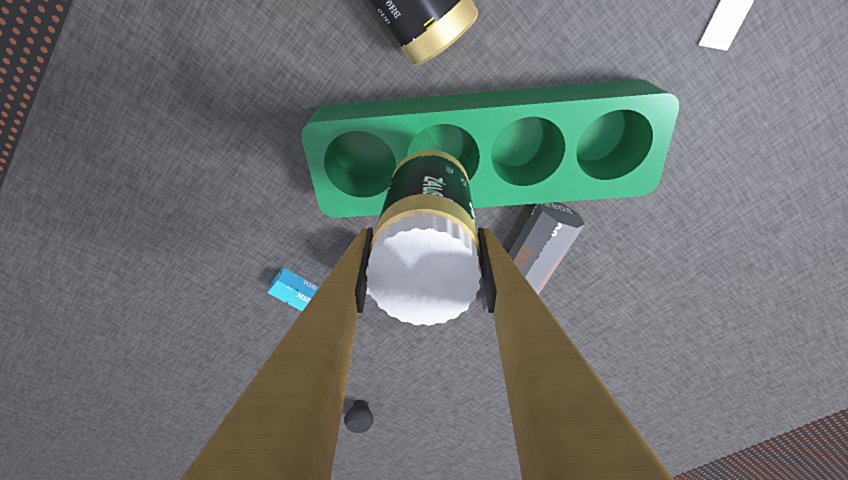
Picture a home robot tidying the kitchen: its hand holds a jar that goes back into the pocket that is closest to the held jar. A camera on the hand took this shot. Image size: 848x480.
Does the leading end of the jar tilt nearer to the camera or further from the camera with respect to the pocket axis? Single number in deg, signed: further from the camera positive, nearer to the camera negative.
7

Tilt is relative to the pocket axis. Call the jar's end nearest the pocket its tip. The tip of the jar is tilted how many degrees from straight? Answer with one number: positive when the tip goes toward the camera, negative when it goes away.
-7°

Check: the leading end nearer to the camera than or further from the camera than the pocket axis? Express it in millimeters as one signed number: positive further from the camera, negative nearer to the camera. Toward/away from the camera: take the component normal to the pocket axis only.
4

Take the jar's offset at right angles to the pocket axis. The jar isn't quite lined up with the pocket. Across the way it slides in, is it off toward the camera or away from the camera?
away

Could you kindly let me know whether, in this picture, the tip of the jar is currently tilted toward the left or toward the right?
The tip is tilted toward the right.

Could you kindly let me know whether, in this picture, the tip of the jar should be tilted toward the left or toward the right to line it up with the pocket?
The tip should be tilted toward the left.
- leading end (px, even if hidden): x=430, y=186
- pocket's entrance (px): x=443, y=159
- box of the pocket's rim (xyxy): [406, 123, 479, 191]
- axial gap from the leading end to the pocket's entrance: 28 mm
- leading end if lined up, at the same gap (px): x=445, y=179
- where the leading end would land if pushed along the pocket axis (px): x=429, y=166
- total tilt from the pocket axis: 7°
